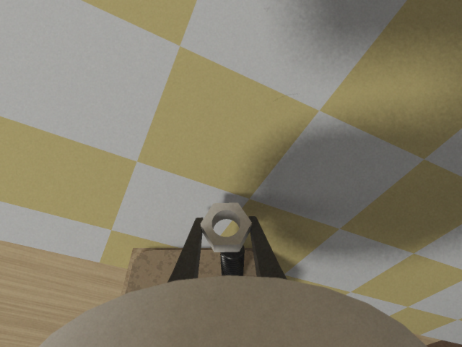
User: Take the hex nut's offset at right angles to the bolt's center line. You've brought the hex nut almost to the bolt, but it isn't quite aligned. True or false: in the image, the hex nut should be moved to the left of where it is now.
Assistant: False
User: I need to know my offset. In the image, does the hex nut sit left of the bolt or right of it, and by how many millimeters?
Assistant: Left of it, 2.7 mm
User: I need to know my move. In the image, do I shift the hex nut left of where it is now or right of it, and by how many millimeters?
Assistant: Right of it, 2.7 mm
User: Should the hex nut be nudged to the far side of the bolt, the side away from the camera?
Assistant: No
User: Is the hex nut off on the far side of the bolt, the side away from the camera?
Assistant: Yes
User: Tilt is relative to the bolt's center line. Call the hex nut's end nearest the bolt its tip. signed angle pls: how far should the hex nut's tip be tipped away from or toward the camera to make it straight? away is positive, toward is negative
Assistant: -15°
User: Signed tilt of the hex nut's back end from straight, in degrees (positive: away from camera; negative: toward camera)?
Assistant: -15°
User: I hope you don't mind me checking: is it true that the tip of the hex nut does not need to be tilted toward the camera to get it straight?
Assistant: No
